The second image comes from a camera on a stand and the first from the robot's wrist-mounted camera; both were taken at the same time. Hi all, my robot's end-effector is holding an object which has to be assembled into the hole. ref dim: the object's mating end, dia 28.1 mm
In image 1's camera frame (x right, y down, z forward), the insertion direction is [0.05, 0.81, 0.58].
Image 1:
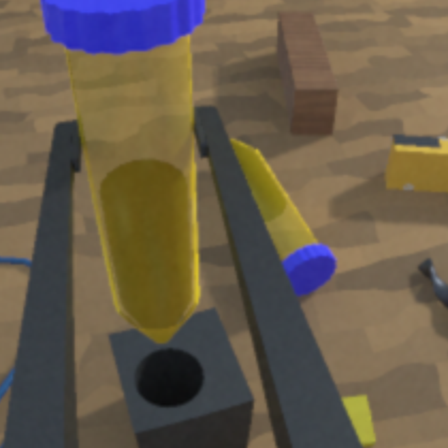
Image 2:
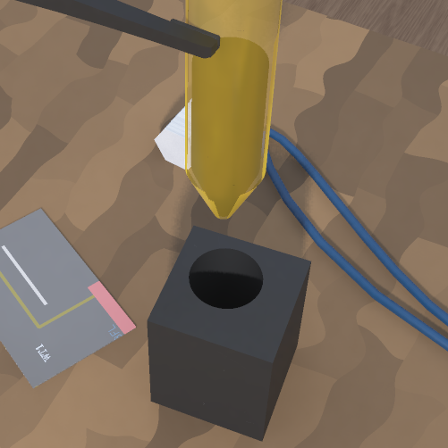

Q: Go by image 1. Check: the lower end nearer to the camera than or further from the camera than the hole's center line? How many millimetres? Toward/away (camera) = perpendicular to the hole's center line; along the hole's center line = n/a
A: nearer, 3.1 mm
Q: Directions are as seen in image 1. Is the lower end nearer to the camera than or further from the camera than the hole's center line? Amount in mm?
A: nearer, 3.1 mm
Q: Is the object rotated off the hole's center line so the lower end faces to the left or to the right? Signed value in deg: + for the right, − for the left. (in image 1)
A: 0
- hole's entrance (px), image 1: (169,377)
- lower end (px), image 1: (161,335)
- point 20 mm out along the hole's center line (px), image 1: (166,353)
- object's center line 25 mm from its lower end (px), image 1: (156,294)
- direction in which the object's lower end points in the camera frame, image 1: [0.05, 0.81, 0.58]
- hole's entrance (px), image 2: (225,277)
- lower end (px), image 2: (223,211)
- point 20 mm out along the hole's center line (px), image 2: (227,247)
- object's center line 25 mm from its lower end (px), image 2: (225,166)
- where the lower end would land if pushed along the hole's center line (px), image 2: (220,272)
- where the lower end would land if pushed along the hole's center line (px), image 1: (167,383)
